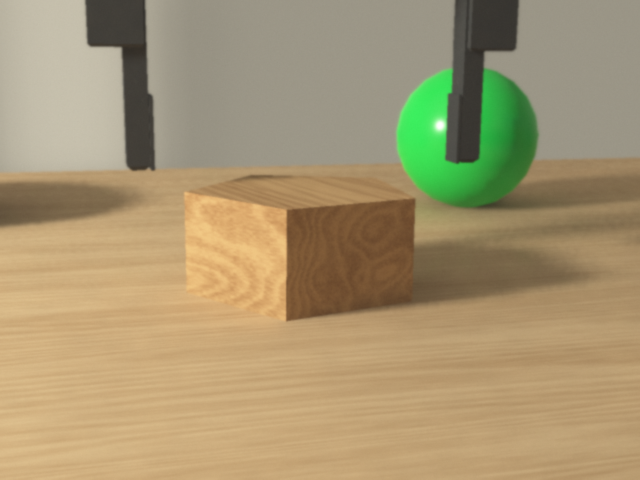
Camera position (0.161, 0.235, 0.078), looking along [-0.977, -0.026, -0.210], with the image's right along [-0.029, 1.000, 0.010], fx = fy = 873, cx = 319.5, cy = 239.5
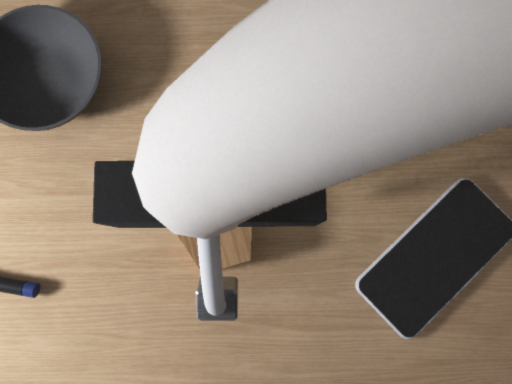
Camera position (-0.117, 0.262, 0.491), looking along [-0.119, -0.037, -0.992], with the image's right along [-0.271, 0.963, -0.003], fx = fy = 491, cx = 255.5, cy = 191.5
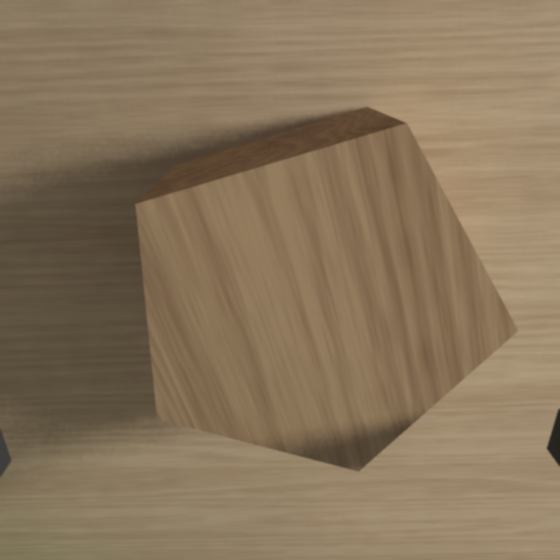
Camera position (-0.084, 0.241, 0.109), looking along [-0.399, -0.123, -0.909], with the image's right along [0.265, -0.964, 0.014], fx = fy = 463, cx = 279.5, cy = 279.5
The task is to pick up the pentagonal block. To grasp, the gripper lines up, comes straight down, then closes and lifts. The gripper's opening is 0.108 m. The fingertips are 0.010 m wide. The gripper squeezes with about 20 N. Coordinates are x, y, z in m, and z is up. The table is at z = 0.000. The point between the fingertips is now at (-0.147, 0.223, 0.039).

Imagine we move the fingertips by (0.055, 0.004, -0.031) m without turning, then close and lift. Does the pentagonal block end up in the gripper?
No.

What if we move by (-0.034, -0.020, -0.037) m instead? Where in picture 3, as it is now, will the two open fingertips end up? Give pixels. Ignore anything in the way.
(136, 444) and (489, 436)
